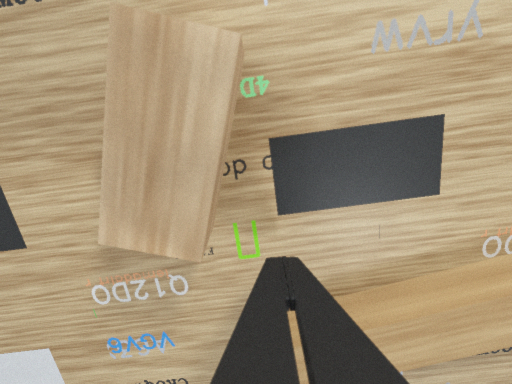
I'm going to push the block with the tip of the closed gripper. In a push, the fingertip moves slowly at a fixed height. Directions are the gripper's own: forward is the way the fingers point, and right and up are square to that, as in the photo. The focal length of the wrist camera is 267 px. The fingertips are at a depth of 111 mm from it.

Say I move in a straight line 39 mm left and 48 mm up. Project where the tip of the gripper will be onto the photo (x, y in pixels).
(174, 146)

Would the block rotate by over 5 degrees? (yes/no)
yes

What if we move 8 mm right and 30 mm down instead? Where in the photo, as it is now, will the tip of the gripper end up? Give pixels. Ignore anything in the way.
(300, 320)
